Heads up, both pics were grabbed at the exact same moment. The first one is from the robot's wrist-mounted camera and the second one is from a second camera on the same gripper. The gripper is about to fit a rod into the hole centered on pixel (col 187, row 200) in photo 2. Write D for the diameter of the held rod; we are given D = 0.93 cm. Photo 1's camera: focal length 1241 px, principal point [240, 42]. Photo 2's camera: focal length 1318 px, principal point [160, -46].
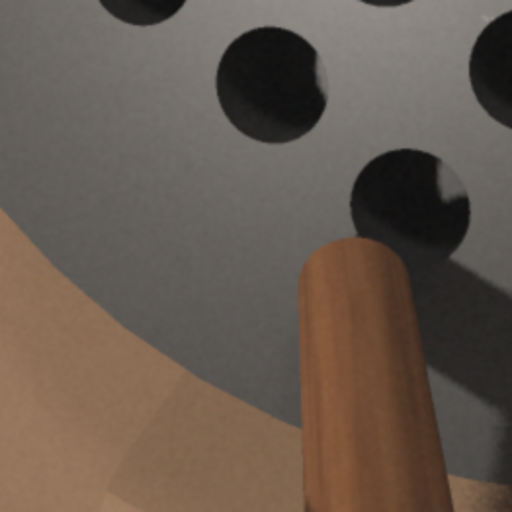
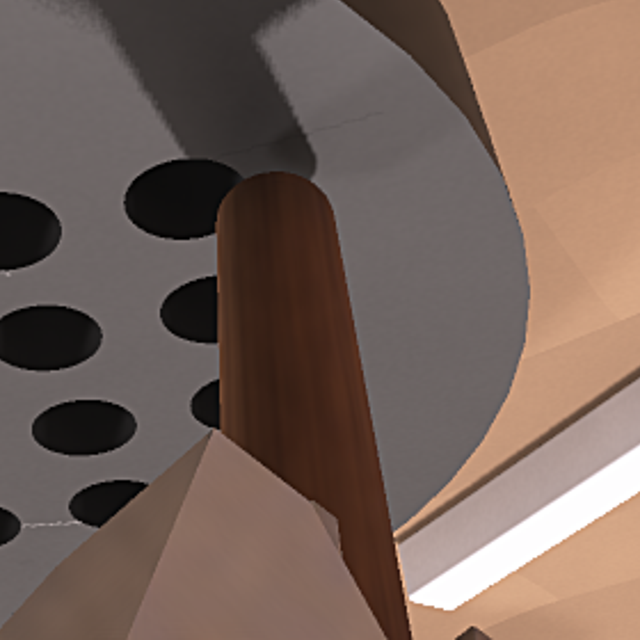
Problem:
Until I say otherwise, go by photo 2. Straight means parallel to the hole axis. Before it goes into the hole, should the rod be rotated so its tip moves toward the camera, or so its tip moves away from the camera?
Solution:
It should be rotated so its tip moves toward the camera.
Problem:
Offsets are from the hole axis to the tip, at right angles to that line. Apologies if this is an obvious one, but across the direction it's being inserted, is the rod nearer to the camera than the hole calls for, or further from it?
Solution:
nearer
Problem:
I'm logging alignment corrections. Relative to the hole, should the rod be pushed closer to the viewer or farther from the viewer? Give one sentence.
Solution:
It should be pushed farther from the viewer.
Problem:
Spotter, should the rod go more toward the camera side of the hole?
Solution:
No
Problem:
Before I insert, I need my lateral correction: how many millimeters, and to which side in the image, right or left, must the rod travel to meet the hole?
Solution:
6.8 mm, left
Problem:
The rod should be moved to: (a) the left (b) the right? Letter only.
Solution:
a
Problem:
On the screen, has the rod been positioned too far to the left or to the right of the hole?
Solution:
It has been positioned too far to the right.
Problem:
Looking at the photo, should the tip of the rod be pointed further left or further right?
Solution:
It should be pointed further left.
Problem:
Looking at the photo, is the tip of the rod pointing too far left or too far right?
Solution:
It's pointing too far right.
